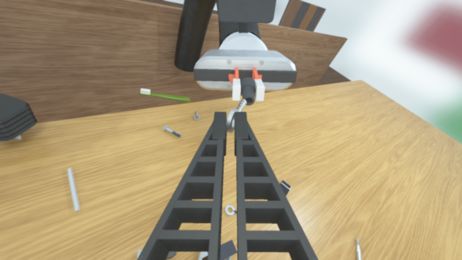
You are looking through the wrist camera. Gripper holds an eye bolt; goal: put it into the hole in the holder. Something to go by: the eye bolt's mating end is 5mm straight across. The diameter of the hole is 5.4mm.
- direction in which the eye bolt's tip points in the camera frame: [0.38, -0.67, 0.64]
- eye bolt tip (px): [243, 101]
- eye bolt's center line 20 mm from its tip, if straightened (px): [244, 119]
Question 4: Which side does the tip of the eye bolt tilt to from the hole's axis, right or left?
right
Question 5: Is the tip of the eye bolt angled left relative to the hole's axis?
no
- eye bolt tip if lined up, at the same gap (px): [248, 101]
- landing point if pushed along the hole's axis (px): [243, 100]
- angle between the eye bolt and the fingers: 22°
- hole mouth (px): [248, 100]
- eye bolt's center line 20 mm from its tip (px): [234, 117]
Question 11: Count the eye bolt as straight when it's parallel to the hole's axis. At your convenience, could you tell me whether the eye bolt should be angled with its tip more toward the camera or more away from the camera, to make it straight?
Toward
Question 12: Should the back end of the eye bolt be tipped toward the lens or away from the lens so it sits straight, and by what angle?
Away from the lens, 3°
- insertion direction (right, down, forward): [0.02, -0.74, 0.68]
